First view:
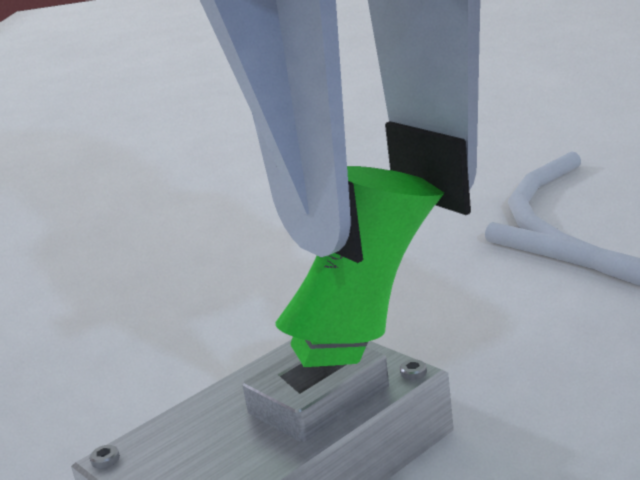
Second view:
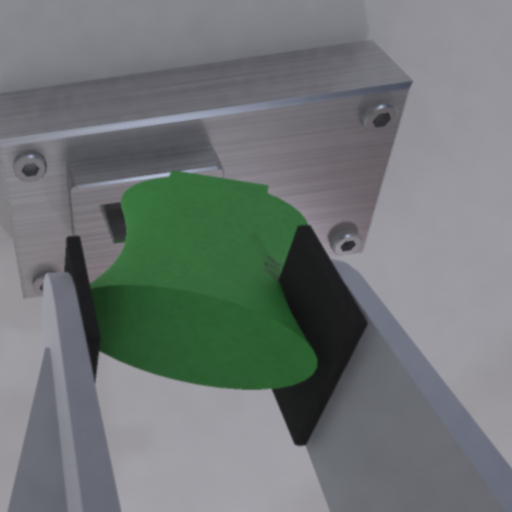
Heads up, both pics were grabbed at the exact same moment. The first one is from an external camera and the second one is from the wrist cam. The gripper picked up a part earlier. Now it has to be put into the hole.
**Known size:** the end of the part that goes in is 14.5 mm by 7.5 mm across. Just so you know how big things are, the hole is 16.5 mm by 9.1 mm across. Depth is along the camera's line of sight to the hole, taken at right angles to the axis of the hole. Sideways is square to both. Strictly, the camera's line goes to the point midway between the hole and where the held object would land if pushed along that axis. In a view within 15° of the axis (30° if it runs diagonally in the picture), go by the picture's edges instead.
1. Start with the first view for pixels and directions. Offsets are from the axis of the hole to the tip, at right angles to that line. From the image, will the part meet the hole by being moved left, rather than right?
Yes
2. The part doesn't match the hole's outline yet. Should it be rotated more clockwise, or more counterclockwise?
It should be rotated more counterclockwise.
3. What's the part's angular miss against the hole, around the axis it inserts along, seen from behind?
7 degrees clockwise
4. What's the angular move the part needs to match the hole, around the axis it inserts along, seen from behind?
7 degrees counterclockwise
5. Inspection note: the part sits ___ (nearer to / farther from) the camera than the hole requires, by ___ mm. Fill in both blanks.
Nearer to, 15.5 mm
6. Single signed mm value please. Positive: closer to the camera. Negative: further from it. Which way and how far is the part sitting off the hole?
15.5
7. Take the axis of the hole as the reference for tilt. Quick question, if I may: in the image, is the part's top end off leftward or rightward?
It is off 27° rightward.
